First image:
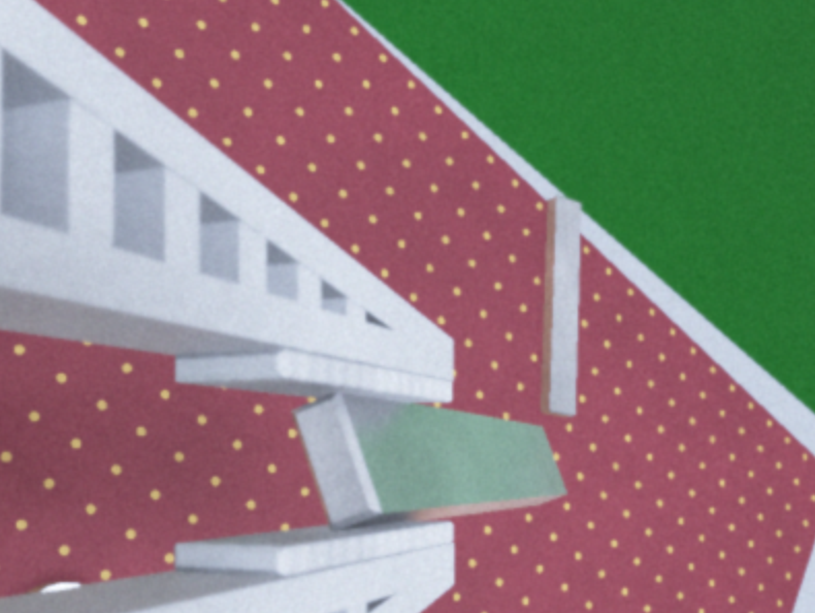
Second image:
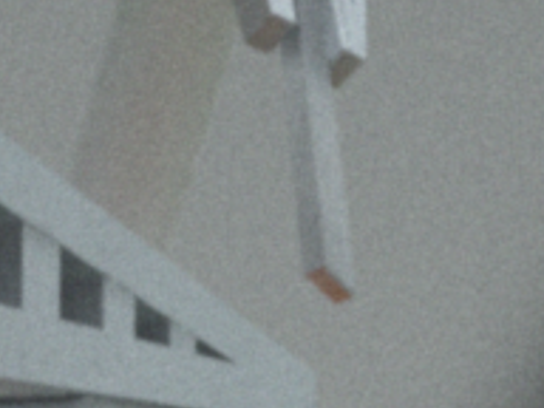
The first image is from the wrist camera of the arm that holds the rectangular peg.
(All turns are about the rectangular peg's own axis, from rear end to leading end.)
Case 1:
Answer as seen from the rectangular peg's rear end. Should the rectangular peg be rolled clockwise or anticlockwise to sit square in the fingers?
clockwise
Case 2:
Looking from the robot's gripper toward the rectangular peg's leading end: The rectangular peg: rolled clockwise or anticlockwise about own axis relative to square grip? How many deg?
anticlockwise, 20°
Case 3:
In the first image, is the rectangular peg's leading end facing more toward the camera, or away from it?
away
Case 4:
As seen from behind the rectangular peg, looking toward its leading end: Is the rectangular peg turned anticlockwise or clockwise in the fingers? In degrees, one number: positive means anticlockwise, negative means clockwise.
20
